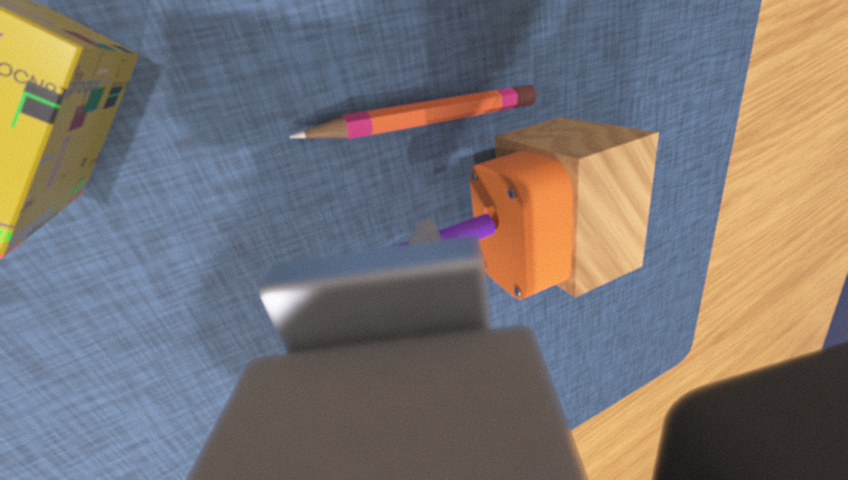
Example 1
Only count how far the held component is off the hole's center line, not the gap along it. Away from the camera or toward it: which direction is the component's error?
Toward the camera.

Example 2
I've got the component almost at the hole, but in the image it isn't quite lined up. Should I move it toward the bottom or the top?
top

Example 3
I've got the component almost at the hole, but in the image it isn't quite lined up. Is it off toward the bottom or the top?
bottom

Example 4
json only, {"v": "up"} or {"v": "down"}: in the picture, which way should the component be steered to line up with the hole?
{"v": "up"}
